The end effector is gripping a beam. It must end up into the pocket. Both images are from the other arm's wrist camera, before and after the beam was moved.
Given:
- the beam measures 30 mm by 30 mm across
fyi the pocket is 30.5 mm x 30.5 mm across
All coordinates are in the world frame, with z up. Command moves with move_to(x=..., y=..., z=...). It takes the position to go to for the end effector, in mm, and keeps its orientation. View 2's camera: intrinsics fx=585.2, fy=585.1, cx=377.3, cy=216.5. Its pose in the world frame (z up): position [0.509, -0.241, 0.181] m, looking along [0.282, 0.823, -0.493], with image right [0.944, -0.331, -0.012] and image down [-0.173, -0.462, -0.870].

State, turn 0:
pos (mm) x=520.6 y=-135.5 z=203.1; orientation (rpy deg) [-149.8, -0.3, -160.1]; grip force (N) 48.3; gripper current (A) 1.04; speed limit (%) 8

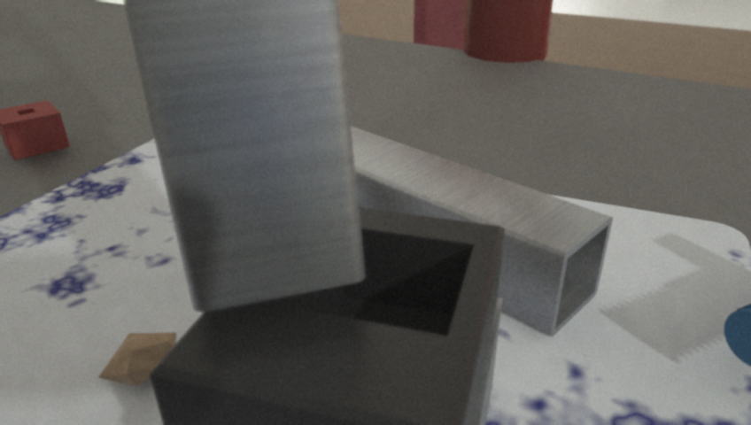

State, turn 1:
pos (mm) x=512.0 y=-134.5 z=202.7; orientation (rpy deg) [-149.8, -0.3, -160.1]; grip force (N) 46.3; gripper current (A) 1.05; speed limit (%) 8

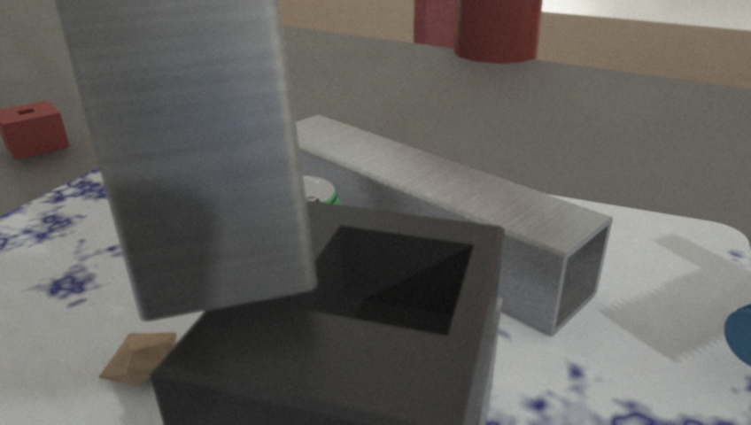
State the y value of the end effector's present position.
-134.5 mm
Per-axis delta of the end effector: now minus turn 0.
x=-8.6 y=1.0 z=-0.4
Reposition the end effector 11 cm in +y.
move_to(x=512.0, y=-24.5, z=202.7)
